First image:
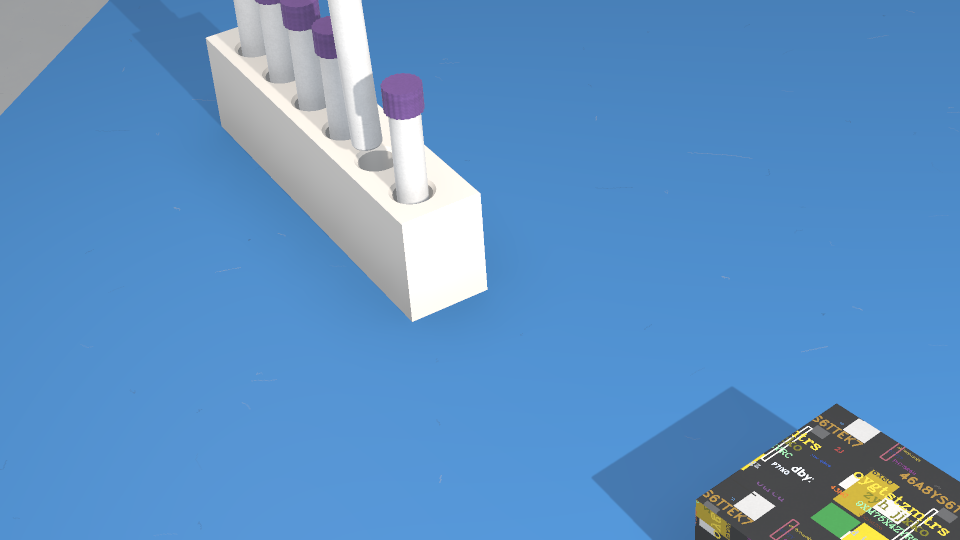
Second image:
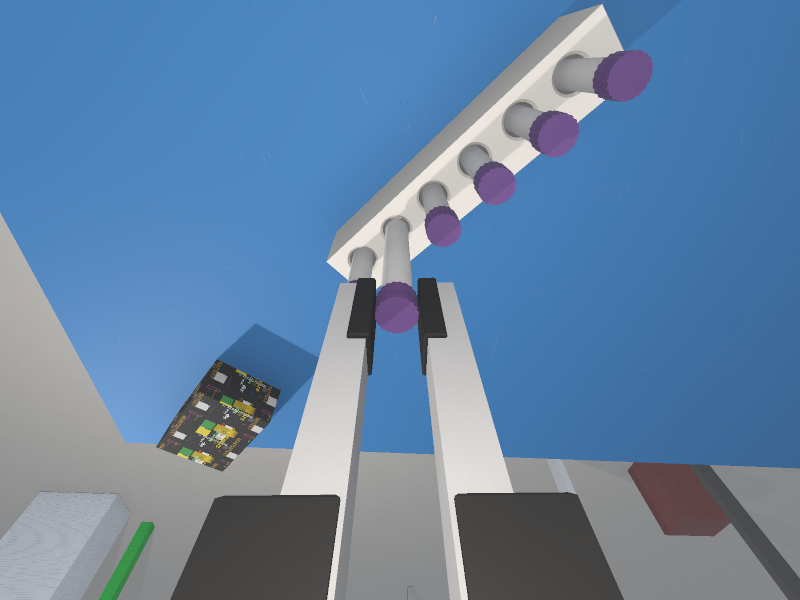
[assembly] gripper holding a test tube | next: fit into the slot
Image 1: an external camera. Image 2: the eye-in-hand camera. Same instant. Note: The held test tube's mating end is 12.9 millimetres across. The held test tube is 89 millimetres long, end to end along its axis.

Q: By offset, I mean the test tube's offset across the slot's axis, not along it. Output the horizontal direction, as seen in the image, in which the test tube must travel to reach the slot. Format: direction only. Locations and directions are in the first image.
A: right
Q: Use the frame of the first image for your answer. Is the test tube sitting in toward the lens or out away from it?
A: out
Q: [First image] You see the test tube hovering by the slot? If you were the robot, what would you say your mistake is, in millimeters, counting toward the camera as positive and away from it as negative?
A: -1.2 mm
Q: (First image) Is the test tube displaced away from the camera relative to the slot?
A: Yes
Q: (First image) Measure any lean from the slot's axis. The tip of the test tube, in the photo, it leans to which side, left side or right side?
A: right
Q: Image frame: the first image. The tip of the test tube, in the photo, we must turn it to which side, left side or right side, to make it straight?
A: left
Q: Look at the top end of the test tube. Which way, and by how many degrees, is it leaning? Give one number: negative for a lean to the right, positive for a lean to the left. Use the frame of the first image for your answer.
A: +2.0°
